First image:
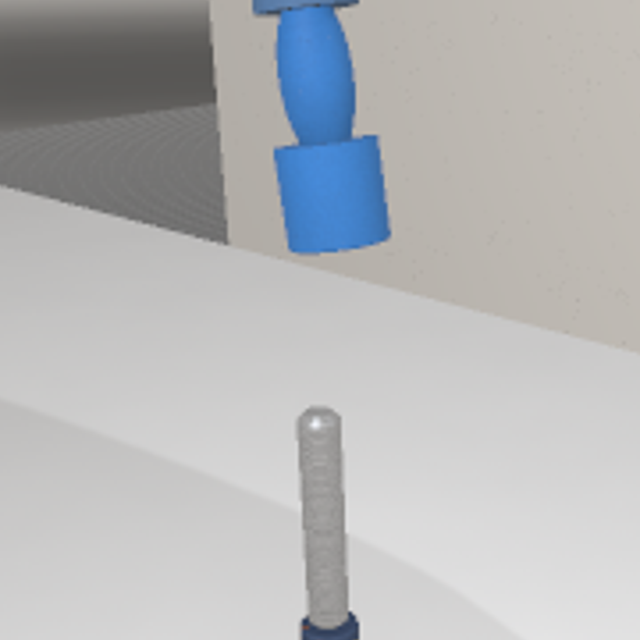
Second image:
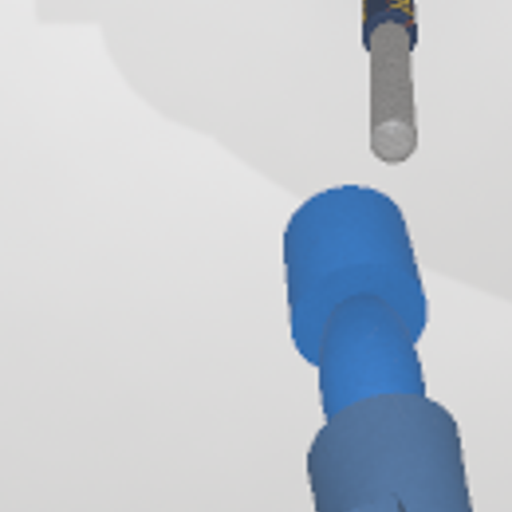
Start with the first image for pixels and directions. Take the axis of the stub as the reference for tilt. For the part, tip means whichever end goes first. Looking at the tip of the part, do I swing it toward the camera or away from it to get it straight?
Away
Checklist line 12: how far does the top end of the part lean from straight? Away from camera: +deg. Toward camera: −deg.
7°
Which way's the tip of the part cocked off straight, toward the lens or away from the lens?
Toward
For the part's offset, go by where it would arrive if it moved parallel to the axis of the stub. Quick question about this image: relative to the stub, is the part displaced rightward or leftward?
It's displaced rightward.
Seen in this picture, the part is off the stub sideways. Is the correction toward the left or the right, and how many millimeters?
Toward the left, 5 mm
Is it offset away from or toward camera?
Toward
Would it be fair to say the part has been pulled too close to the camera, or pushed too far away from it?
pulled
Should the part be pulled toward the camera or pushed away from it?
pushed
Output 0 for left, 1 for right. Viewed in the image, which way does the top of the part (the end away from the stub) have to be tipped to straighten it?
1
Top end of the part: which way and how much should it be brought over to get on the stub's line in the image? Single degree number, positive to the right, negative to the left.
6°
